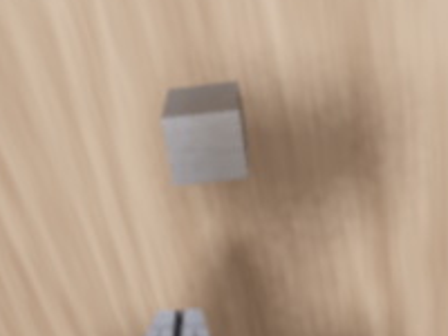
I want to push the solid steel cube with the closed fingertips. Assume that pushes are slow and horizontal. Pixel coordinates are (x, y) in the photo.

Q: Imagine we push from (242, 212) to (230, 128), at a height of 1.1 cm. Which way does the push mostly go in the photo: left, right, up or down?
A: up

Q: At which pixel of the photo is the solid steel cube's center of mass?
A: (206, 132)

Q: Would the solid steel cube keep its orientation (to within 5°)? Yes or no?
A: No
